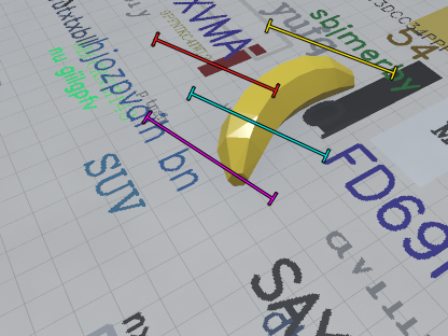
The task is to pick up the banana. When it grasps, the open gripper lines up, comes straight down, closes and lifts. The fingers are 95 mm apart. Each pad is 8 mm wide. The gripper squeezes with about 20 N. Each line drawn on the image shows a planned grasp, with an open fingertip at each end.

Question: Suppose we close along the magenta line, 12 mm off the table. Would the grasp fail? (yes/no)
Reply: yes
